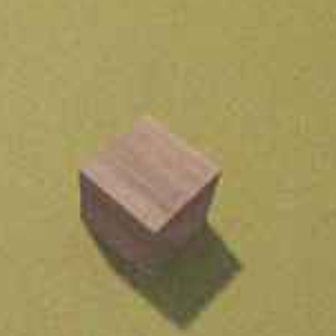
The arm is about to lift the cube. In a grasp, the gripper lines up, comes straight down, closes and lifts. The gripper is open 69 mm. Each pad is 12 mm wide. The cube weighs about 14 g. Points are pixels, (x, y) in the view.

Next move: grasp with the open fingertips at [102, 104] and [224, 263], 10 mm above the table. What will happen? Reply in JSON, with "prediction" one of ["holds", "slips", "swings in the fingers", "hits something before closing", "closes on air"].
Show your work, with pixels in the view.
Way in: clear.
The fingers overlap it by 18 mm from their tips.
Width at the pads: 31 mm
Once gripped, the pads press on it about 10° from head-on.
Weight: about 14 g
Center of mass: [146, 195], 10 mm horizontally from the middle of where it's gripped
The pads can hold that.
Answer: {"prediction": "holds"}
